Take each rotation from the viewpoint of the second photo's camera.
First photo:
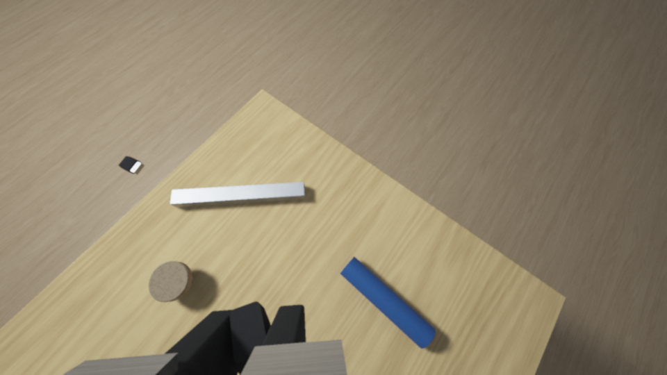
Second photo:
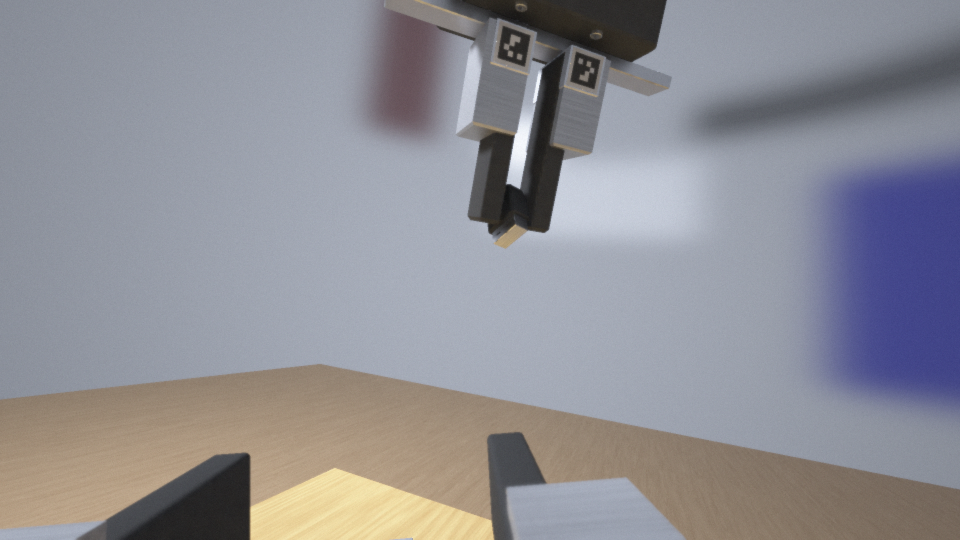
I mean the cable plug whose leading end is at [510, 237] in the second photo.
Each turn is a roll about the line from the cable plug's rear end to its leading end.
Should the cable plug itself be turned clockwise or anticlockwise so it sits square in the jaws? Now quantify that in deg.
18 degrees anticlockwise
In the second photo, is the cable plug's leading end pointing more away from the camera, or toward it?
Toward
